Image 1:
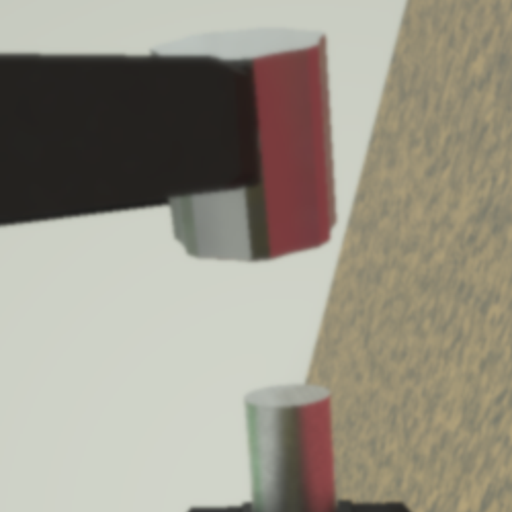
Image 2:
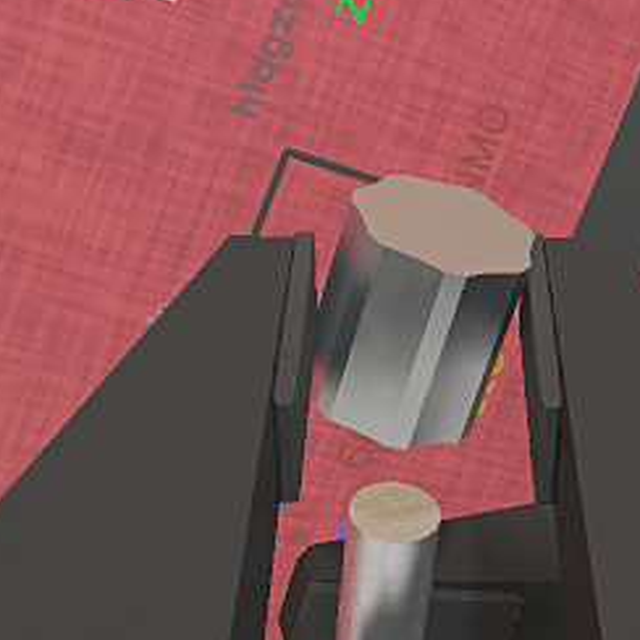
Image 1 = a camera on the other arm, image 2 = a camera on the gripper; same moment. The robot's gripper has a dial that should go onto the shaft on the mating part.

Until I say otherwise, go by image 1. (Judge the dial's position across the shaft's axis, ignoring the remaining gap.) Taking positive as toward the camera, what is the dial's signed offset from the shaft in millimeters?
-2.4 mm
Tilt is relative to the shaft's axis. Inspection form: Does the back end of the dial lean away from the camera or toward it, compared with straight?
The back end leans 10° toward the camera.
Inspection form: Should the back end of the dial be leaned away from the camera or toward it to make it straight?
The back end should be leaned 10° away from the camera.
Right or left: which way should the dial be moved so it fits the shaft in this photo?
right
